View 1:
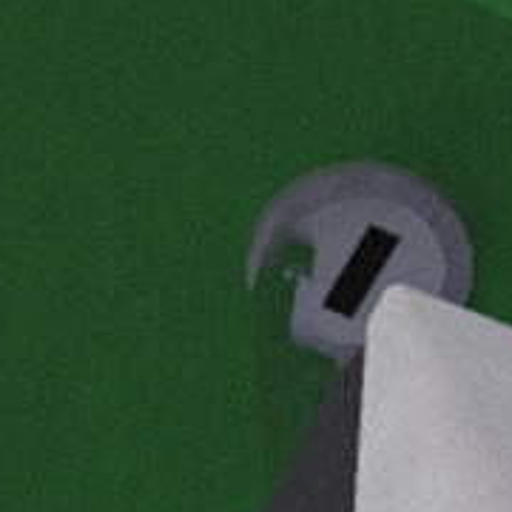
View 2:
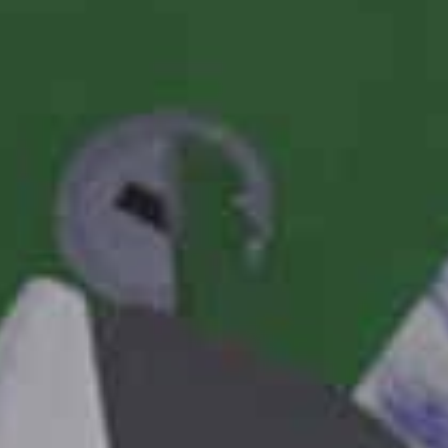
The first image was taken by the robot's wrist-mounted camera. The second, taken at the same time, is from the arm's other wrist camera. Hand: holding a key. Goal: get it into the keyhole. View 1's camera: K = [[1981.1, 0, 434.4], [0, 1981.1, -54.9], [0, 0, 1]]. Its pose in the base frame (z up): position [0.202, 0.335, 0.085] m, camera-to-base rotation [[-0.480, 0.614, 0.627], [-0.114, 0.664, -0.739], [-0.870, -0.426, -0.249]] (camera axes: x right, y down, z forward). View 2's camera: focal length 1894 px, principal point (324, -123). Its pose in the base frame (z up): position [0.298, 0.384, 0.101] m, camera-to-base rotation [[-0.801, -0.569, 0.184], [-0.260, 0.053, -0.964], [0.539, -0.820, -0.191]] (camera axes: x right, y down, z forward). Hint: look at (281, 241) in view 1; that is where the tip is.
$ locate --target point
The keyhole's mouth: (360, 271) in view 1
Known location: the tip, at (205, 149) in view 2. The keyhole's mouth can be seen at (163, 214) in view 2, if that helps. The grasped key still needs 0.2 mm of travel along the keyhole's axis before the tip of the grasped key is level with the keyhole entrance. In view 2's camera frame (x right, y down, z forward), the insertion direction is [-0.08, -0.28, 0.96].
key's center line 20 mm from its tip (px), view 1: (297, 370)
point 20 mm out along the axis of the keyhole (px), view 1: (375, 415)
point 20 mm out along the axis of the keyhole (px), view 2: (163, 333)
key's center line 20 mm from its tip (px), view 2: (223, 270)
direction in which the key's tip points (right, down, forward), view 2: [-0.13, -0.32, 0.94]
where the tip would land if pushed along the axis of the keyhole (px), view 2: (205, 148)
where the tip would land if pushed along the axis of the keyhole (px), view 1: (281, 240)
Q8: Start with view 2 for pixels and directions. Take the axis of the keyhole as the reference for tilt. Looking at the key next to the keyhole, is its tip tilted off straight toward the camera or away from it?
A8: Its tip is tilted off toward the camera.
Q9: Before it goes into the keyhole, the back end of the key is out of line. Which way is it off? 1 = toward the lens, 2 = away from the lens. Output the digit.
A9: 2
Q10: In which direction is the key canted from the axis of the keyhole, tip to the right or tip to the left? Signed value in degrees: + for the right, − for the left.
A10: -2.6
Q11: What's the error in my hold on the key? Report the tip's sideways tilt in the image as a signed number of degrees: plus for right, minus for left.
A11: -2.6°
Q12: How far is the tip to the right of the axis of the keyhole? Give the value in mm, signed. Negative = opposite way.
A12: +4
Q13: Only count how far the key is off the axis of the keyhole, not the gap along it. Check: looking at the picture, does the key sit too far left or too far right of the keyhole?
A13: Too far right
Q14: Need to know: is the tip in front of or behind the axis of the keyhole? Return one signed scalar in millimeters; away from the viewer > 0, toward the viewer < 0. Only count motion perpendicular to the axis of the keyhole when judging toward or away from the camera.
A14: -6
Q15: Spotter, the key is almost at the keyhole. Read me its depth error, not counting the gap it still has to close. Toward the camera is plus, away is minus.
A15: +6 mm
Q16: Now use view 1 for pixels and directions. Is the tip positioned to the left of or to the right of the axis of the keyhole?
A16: left
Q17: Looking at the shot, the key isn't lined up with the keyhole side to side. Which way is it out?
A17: Left
